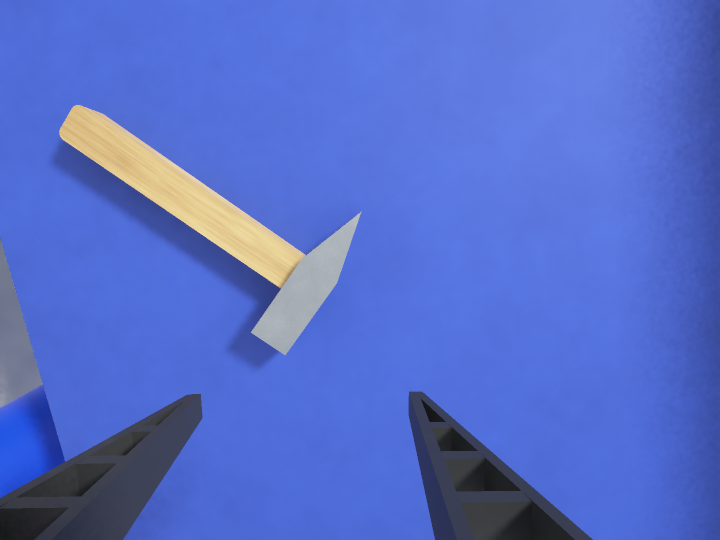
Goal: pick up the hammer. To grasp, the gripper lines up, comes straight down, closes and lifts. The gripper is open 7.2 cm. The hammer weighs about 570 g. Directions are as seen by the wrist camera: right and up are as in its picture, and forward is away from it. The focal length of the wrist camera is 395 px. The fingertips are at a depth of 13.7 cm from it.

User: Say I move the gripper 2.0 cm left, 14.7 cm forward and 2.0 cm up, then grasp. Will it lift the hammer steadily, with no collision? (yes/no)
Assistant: no

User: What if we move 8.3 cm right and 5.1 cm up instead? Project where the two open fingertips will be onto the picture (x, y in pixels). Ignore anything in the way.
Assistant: (441, 258) and (648, 256)

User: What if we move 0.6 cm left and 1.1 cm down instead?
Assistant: (184, 437) and (391, 434)

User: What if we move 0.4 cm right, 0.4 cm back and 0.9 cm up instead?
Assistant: (207, 384) and (421, 381)

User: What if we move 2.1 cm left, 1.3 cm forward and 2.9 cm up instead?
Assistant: (160, 318) and (349, 316)
